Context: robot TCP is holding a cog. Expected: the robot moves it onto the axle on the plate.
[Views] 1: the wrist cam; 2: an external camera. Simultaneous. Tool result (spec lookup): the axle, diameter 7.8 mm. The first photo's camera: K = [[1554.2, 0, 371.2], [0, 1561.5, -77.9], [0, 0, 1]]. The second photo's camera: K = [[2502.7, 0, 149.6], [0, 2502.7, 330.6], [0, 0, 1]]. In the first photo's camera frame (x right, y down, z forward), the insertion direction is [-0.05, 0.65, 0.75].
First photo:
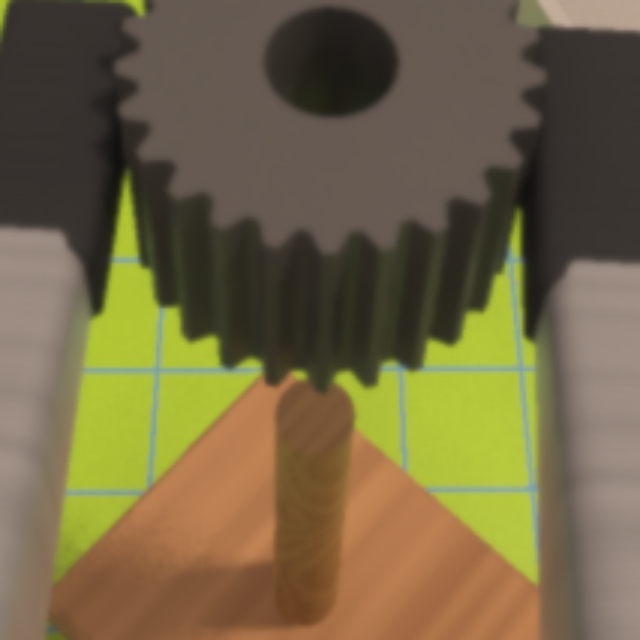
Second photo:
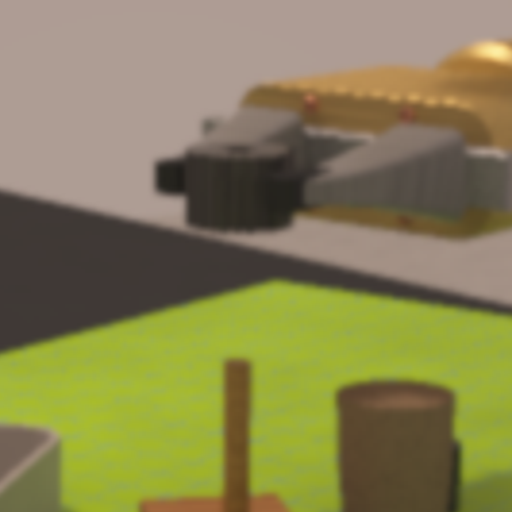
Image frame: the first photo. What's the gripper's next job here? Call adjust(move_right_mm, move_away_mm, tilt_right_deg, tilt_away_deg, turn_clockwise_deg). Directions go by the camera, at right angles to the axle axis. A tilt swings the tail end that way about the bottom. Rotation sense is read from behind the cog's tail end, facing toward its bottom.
adjust(0.2, 0.0, 0, 0, 0)
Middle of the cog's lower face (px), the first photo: (323, 213)
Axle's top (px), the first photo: (315, 415)
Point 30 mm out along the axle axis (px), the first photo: (323, 262)
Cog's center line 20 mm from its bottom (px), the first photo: (331, 64)
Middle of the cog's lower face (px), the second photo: (238, 224)
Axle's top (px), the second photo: (237, 361)
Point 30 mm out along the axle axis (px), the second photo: (238, 253)
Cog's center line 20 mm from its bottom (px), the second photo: (239, 151)
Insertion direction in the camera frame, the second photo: [0.00, 0.98, 0.22]
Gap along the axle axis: 37.8 mm
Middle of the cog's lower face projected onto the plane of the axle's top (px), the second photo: (238, 361)
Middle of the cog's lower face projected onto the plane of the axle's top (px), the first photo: (313, 415)
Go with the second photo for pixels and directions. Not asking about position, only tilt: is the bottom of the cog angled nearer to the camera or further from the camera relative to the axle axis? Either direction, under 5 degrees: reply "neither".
neither
